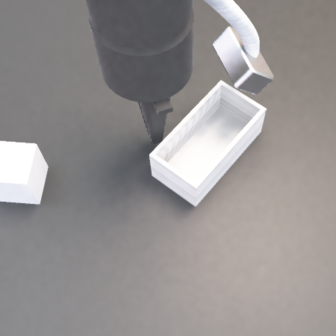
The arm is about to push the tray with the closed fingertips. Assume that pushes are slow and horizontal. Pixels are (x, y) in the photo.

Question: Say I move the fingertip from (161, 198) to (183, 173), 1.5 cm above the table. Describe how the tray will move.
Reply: It slides along with almost no turn.
